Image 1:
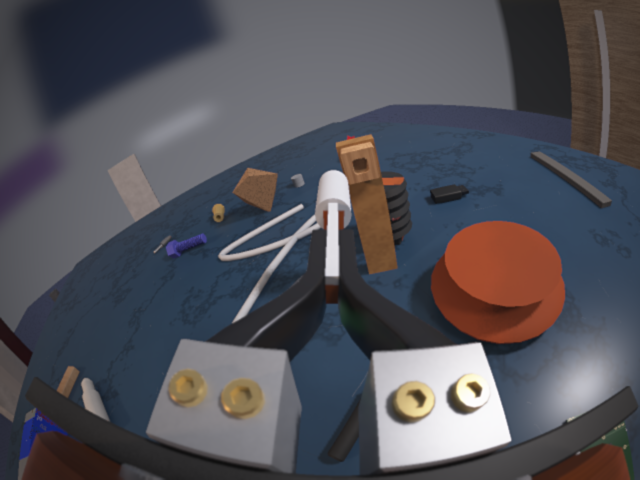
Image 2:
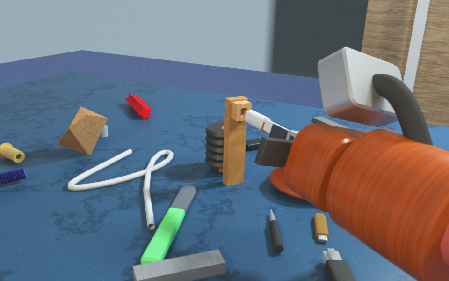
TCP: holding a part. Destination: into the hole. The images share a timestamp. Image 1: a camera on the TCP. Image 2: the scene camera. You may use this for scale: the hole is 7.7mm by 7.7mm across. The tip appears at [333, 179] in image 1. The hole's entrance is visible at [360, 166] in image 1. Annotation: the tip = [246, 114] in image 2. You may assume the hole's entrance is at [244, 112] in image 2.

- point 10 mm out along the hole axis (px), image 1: [362, 172]
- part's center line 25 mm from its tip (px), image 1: [333, 208]
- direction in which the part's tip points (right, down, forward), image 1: [0.04, -0.57, 0.82]
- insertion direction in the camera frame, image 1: [0.04, -0.56, 0.83]
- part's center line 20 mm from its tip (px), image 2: [259, 121]
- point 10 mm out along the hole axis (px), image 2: [249, 114]
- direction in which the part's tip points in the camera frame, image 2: [-0.49, -0.32, 0.81]
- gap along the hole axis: 24.6 mm
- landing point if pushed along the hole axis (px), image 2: [233, 108]
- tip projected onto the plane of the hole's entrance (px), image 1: [333, 162]
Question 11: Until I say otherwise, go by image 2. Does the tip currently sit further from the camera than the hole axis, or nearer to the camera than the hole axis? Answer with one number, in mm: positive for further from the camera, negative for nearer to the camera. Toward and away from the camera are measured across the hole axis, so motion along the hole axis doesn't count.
-13.8
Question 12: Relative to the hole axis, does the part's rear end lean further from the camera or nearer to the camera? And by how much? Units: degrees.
0°
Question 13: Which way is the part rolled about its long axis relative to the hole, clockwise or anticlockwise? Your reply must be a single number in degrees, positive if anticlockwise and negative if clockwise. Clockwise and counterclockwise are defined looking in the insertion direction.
-15
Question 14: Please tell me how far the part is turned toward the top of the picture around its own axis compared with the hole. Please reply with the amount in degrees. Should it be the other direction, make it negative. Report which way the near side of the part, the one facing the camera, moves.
+15
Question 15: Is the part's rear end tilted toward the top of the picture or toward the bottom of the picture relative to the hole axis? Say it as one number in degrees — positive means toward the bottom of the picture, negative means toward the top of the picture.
0
